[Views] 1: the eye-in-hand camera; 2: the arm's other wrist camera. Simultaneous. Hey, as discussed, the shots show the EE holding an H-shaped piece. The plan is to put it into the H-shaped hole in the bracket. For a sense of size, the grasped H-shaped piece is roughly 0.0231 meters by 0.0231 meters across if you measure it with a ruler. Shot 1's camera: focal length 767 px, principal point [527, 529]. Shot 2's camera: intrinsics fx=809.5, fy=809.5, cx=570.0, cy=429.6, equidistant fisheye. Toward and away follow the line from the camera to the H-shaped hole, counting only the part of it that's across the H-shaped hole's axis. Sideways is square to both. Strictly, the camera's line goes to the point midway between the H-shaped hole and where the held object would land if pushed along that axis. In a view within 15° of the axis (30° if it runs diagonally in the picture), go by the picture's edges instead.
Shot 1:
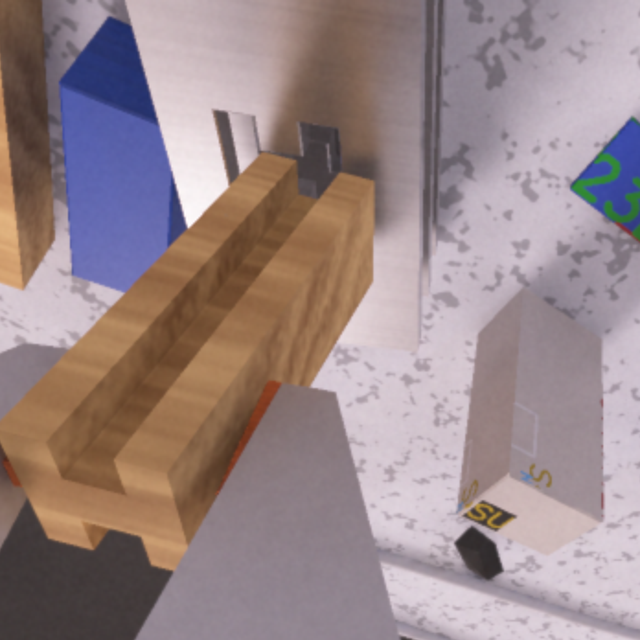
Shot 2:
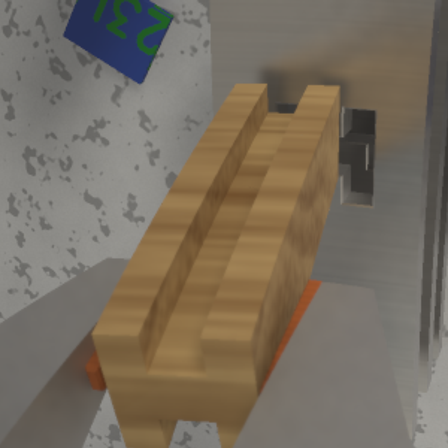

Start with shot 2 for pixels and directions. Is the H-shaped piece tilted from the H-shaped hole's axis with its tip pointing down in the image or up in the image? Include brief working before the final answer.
Tip at [288, 131]
50 mm back along its center line: [233, 259]
If it were straight, that would be at [188, 230]
The difference has a component of 34.0 px down in the image
At about 5.28 px/mm, that's 34.0 / 5.28 = 6.4 mm
Its rear end leans asin(6.4 / 50) = 7° that way, so its tip points up in the image
Answer: up
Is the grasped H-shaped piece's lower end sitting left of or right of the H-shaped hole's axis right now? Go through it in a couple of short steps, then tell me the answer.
Tip at [288, 131], H-shaped hole at [324, 155]
Gap along the axis ≈ 3.6 mm
Pushed straight in, it lands at [293, 126]
Its miss has a component of 26.2 px left
Scale that way ≈ 4.07 px/mm
Offset = 26.2 / 4.07 = 6.4 mm
Answer: left
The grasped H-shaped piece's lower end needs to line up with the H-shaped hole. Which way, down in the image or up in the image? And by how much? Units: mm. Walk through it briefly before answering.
Tip at [288, 131], H-shaped hole at [324, 155]
Gap along the axis ≈ 3.6 mm
Pushed straight in, it lands at [293, 126]
Its miss has a component of 31.2 px up in the image
Scale that way ≈ 4.12 px/mm
Offset = 31.2 / 4.12 = 7.6 mm
Answer: down, 7.6 mm
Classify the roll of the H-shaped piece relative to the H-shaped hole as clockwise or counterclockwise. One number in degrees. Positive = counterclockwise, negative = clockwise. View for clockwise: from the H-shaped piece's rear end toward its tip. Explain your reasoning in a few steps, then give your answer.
Across its tip, its midline runs from [238, 130] to [338, 133]
Matched to the H-shaped hole, that would run from [238, 131] to [338, 132]
So it's rolled about 2° clockwise
Answer: -2
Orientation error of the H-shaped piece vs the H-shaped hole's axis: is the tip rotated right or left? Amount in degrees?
left, 8°
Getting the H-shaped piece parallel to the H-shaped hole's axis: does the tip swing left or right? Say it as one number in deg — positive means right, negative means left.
8
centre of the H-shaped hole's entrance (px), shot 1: [284, 176]
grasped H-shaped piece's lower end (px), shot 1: [320, 220]
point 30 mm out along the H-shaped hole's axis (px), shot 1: [248, 270]
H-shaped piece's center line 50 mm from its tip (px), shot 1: [213, 362]
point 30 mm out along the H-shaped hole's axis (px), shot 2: [277, 210]
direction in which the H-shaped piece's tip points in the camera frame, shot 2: [-0.09, -0.73, 0.68]
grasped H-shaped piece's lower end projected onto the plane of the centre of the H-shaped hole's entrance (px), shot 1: [324, 209]
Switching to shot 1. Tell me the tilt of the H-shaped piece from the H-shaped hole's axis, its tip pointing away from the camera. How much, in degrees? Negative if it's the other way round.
2
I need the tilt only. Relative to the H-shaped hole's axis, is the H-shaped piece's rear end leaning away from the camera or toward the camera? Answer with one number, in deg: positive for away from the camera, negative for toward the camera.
-2
